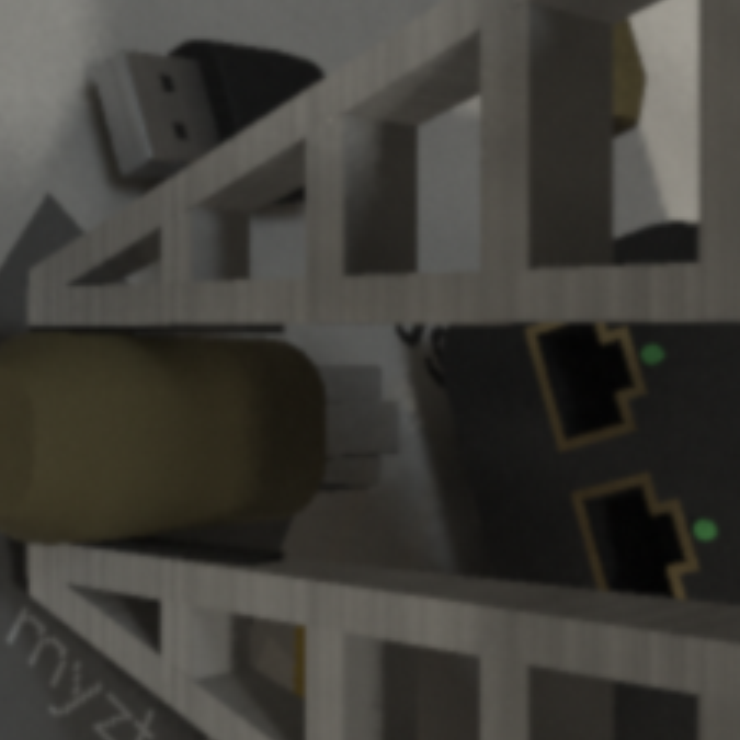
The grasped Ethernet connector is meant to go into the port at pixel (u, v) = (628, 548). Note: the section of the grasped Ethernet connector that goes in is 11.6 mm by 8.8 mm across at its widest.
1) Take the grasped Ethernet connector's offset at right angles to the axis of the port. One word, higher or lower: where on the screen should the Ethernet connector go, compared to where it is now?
lower
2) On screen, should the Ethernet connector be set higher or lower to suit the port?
lower
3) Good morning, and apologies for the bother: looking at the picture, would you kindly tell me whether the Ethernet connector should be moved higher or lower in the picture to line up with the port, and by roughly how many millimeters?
Lower, by 14.4 mm
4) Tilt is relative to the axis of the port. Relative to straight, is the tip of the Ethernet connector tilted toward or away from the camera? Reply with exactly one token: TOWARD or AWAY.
AWAY
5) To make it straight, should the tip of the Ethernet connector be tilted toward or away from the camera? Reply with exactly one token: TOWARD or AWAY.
TOWARD
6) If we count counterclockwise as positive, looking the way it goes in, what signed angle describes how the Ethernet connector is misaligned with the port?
-18°
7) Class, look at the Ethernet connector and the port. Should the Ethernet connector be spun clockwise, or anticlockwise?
anticlockwise
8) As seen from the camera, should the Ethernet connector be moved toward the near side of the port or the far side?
near
